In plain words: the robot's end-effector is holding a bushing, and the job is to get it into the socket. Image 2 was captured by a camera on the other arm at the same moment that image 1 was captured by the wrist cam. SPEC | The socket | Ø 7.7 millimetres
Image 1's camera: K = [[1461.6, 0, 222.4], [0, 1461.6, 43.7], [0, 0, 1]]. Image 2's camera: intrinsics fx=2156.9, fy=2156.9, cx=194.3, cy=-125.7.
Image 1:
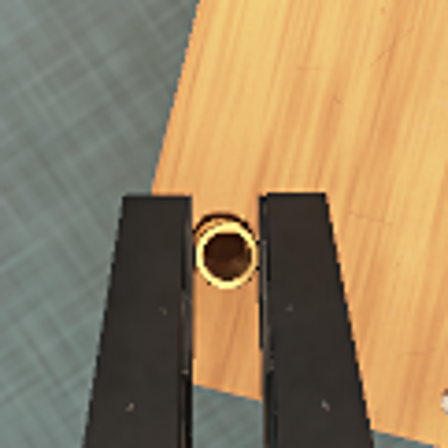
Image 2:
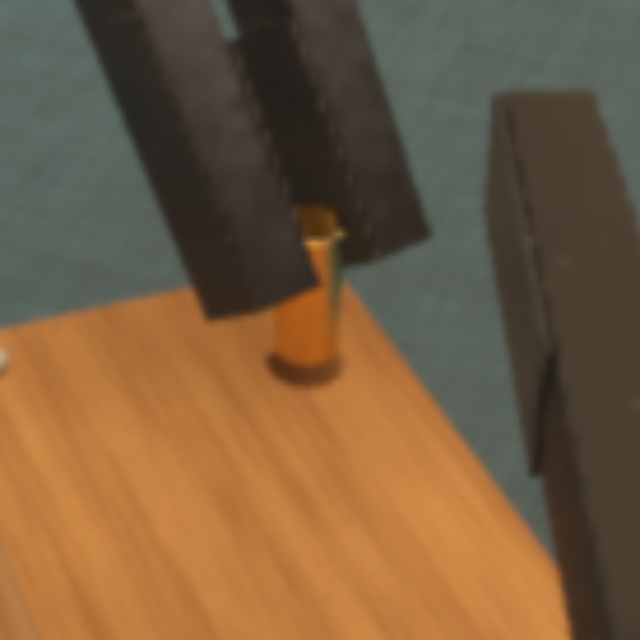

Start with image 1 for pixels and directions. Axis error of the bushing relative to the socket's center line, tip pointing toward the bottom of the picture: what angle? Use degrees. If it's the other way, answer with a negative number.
2.2

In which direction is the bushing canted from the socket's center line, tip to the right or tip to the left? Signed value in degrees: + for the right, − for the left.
-2.0

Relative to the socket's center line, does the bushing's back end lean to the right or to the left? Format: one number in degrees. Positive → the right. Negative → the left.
2.0

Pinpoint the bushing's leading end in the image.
(222,249)

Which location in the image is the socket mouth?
(222,246)

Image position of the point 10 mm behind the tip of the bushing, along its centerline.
(225,253)

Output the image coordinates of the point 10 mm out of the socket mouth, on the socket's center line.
(221,254)

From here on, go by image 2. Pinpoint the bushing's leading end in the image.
(306,342)

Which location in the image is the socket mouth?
(306,362)

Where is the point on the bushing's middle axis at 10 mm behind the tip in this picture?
(308,263)

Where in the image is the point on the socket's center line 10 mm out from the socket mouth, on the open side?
(309,280)

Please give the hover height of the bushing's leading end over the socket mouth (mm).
2.4

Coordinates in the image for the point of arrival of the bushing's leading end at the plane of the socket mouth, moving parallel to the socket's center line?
(305,361)

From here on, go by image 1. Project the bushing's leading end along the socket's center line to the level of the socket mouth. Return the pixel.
(222,247)

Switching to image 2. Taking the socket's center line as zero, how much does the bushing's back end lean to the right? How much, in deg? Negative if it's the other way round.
-0.2
